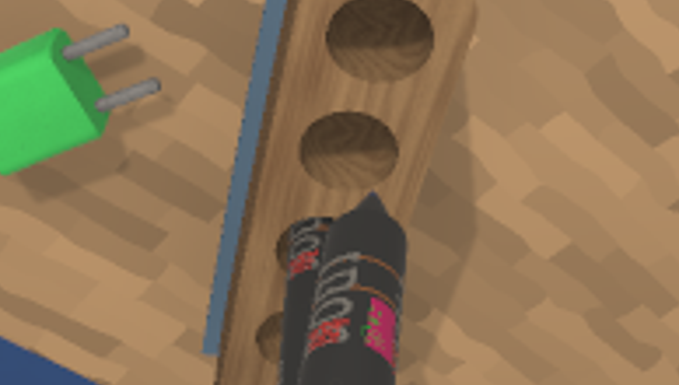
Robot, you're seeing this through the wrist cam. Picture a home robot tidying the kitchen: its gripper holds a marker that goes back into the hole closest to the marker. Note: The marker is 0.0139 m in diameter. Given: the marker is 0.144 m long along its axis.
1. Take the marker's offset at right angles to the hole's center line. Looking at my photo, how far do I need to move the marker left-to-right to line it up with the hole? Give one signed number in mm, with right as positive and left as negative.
-4.6 mm

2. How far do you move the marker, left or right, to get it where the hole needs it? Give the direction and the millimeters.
4.6 mm left

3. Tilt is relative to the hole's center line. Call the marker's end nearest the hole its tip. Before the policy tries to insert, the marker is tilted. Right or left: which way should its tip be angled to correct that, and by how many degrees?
Left, 4 degrees

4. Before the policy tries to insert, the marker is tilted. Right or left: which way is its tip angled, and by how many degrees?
Right, 4 degrees

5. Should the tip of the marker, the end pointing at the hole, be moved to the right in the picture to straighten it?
No

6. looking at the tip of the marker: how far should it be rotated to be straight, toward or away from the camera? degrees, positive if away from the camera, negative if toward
-5°

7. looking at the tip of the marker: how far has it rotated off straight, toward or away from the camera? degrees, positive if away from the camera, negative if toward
+5°
